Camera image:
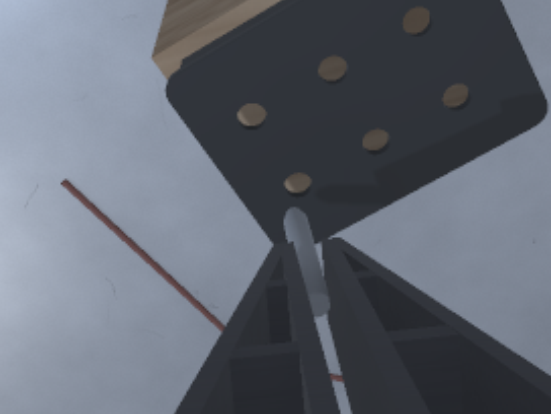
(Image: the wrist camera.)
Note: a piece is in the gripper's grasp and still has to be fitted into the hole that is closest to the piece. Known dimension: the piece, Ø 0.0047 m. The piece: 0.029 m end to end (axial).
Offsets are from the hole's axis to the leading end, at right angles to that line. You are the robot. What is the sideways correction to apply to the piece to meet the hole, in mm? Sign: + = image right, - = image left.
+2 mm
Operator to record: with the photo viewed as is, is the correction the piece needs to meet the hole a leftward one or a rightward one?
Rightward
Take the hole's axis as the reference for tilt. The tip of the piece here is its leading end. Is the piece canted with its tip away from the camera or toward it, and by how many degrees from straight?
Tip away from the camera, 2°
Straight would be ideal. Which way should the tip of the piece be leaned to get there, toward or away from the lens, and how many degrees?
Toward the lens, 2°
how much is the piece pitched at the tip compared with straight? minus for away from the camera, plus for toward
-2°
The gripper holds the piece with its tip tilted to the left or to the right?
The tip is tilted to the left.
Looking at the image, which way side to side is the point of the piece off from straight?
Left
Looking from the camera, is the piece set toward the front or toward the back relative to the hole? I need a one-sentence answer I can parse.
It is set toward the back.
